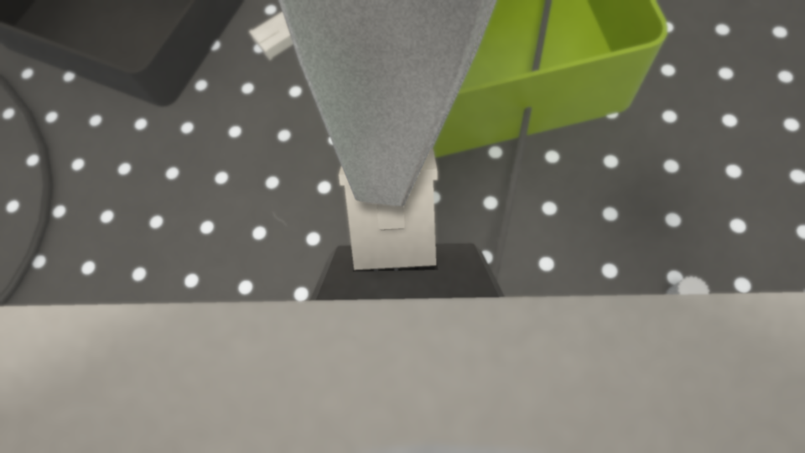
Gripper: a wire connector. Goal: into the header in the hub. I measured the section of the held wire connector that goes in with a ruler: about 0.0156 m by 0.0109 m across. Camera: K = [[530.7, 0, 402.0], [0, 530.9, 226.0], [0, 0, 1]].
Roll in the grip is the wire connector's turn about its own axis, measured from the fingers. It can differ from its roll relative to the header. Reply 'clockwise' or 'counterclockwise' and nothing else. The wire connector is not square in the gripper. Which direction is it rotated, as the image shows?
counterclockwise

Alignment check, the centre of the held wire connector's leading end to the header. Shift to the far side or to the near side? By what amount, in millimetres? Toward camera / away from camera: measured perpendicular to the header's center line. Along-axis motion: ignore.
0.2 mm to the far side

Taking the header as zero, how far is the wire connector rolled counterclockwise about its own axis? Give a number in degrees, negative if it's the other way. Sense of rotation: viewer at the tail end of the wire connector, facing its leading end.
0

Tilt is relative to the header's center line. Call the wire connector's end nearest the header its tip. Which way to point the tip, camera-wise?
Toward the camera.

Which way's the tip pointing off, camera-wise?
Away from the camera.

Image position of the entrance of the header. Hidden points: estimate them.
[395, 261]

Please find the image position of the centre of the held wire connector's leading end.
[395, 254]

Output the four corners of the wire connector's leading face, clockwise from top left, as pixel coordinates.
[358, 243], [432, 239], [436, 266], [354, 270]

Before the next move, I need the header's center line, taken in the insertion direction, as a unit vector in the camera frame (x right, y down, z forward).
[0.02, 0.97, 0.25]

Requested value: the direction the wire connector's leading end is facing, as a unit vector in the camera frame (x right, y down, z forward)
[0.06, 0.89, 0.44]

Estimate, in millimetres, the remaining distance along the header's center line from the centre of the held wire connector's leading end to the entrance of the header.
1.5 mm

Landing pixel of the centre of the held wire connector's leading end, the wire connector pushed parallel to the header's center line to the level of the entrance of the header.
[395, 261]

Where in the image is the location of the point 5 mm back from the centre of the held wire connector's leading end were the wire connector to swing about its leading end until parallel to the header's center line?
[394, 230]
